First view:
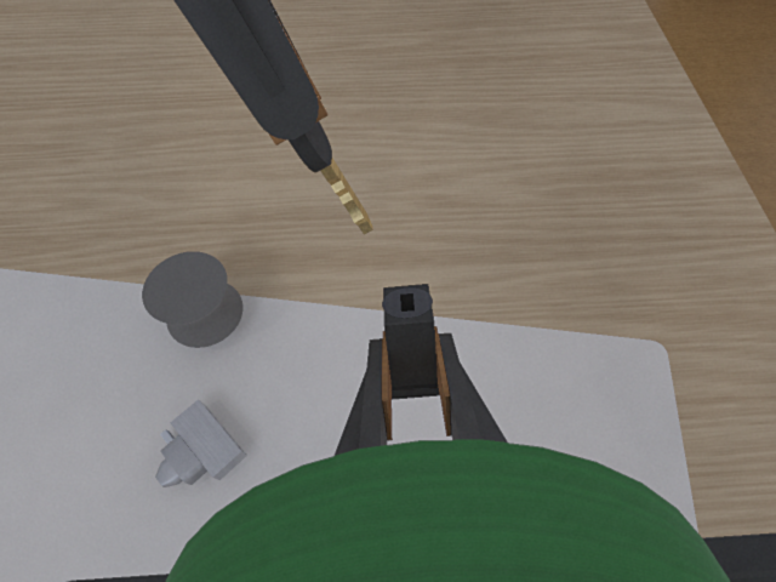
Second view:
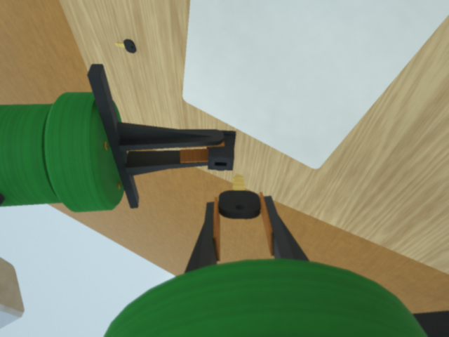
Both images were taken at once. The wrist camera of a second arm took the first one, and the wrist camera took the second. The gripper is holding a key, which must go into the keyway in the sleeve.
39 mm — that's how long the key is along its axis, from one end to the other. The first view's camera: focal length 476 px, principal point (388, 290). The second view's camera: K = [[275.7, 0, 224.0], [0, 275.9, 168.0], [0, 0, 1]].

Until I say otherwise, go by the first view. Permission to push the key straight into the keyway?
No. Tilt the key's rear end 23° right, pivoting on its tip. Twist it 3° clockwise, as seen from its rear end. Move the key 7.5 mm right and 9.2 mm toward the camera. Then guide it straight in.
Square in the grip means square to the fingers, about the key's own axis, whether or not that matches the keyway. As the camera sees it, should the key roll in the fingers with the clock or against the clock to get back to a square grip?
against the clock
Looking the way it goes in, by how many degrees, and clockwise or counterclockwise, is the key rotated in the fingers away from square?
It's rotated 8° clockwise away from square.
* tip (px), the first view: (368, 230)
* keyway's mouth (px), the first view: (407, 302)
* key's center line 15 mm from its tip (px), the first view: (336, 179)
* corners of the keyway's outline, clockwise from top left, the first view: (399, 294), (413, 293), (415, 310), (401, 312)
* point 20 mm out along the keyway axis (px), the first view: (400, 230)
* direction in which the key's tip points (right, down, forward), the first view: [0.47, 0.71, 0.53]
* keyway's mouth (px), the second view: (220, 164)
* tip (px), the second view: (237, 175)
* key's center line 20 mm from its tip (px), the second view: (238, 193)
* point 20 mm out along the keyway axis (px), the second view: (220, 189)
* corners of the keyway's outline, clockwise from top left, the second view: (214, 161), (226, 162), (226, 166), (214, 165)
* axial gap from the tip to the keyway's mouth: 16.2 mm
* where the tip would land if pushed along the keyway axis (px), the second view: (236, 155)
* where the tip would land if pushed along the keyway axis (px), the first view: (375, 285)
